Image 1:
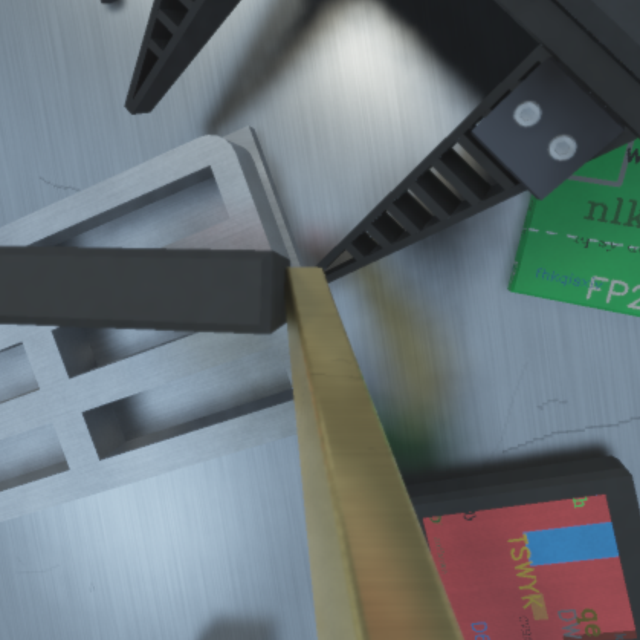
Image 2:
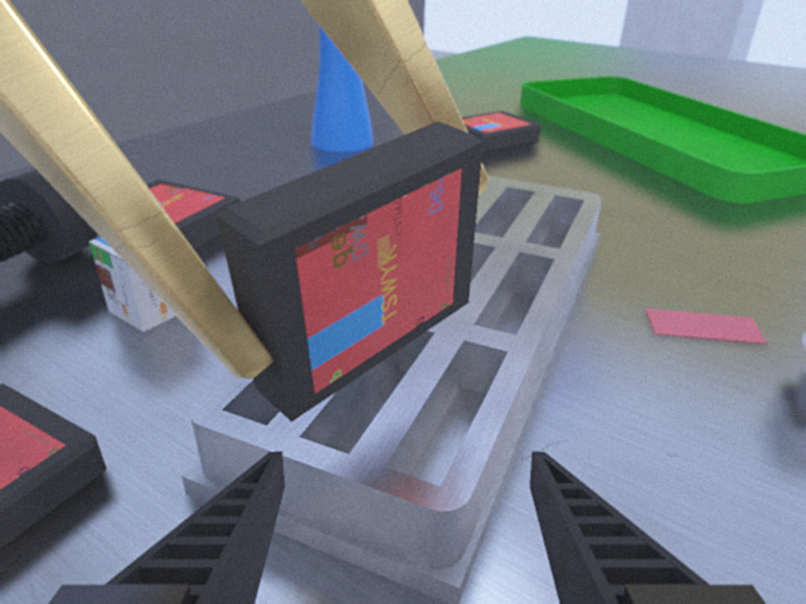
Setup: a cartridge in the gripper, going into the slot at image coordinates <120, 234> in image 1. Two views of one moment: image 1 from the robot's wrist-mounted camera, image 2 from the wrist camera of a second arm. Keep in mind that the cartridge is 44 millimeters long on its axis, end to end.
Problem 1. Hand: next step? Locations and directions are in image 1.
Tilt the cartridge's back end 4° toward the bottom of the picture and 7° to the far side, pivoting on its leading end. Twist it 22° counterclockwise, as seen from its back end. Shift the cartridge 13.0 mm toward the top of the picture and 16.6 mm to the far side. Then slide it straight in.
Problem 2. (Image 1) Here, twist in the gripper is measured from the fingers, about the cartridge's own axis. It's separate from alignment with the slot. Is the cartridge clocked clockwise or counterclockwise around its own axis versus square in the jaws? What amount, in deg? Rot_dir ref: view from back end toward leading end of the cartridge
Clockwise, 1°
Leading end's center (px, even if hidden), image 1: (163,287)
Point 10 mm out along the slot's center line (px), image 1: (103,234)
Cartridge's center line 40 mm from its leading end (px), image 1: (105,287)
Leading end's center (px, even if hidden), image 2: (370,347)
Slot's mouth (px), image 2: (453,402)
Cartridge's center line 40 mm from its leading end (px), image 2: (363,188)
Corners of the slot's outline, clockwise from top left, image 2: (463,340), (508,351), (440,486), (384,466)
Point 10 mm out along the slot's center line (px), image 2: (456,370)
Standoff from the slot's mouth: 20.5 mm
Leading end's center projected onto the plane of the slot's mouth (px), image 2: (371,415)
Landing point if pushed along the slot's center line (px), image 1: (191,280)
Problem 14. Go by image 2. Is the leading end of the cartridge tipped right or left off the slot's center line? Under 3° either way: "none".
none
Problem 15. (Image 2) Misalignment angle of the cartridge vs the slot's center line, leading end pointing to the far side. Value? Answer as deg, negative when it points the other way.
+8
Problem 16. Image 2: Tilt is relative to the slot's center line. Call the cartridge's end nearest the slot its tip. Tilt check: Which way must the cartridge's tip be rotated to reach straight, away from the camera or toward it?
The tip must be rotated 8° toward the camera.
